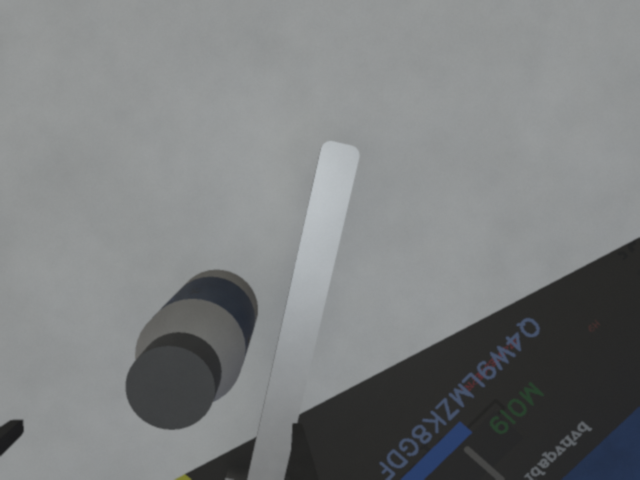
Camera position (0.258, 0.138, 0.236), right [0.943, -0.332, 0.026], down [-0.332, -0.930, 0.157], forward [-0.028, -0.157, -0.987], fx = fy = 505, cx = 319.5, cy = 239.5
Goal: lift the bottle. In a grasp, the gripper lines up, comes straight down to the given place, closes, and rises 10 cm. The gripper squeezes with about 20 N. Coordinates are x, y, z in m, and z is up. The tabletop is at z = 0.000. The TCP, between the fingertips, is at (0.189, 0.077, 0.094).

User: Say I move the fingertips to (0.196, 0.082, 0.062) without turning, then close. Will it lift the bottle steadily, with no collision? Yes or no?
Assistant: Yes

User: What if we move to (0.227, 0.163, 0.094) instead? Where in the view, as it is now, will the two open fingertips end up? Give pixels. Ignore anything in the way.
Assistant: (19, 103) and (316, 112)
